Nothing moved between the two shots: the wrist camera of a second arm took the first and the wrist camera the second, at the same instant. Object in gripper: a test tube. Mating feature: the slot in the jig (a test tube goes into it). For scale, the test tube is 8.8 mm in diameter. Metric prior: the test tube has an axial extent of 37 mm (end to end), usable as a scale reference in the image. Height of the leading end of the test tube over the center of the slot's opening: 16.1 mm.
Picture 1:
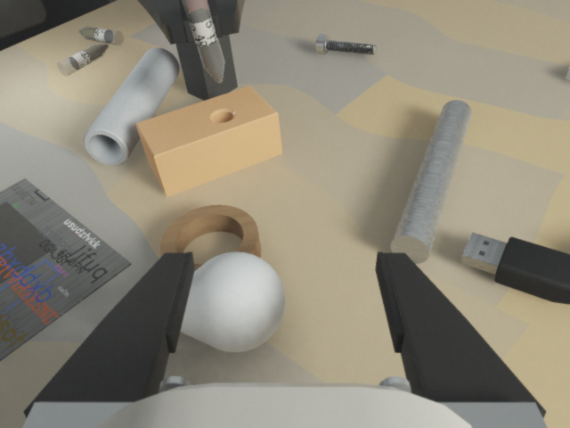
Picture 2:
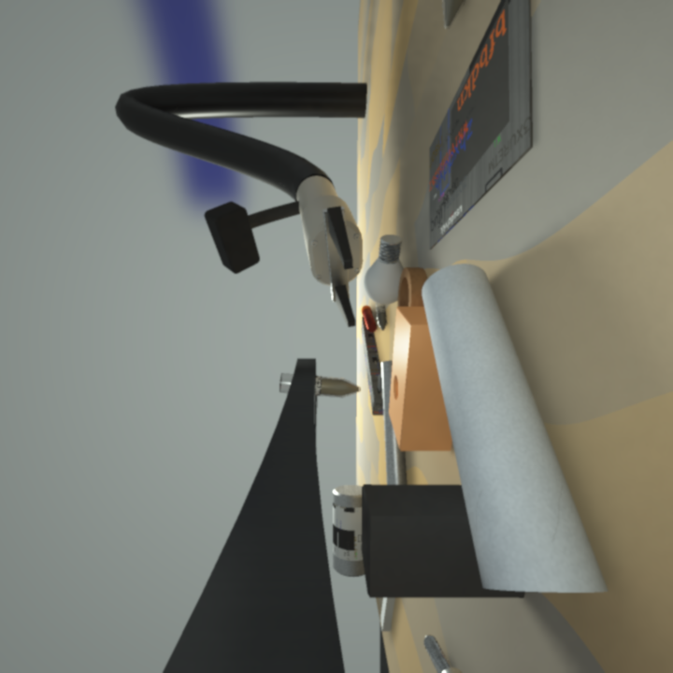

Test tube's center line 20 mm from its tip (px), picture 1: (205, 36)
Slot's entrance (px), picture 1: (222, 115)
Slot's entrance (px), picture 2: (395, 387)
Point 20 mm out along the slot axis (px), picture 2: (352, 387)
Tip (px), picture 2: (360, 389)
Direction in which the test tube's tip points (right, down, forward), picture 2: [0.99, 0.10, 0.07]
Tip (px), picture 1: (219, 81)
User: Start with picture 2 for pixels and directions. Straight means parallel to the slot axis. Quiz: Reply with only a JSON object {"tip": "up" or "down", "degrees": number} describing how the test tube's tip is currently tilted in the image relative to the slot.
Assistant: {"tip": "down", "degrees": 4}
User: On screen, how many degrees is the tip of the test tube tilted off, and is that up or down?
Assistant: 4°, down
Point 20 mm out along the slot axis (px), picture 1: (214, 73)
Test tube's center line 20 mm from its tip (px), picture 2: (317, 385)
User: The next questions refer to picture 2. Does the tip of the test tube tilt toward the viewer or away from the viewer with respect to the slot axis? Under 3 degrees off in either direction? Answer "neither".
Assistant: Away
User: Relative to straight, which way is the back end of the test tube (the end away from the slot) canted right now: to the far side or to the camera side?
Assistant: Camera side
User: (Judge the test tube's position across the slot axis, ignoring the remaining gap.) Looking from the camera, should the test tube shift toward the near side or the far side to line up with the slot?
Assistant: Near side
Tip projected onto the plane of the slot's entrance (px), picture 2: (395, 389)
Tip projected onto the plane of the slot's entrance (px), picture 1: (226, 115)
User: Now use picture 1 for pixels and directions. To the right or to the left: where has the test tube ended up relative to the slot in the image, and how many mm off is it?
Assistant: To the right, 1.5 mm
